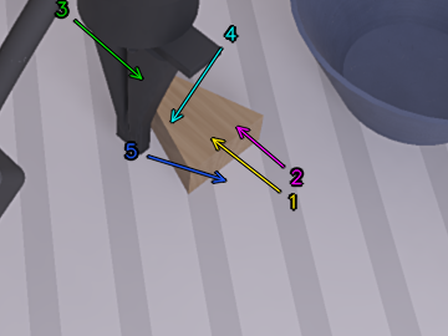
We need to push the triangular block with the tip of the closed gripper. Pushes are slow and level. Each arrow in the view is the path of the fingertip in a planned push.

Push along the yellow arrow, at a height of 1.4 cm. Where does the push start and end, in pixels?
From [279, 191] to [212, 139]

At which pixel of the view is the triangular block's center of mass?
[190, 123]

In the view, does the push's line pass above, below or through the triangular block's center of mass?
Through it

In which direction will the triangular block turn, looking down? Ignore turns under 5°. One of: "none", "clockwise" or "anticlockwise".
none
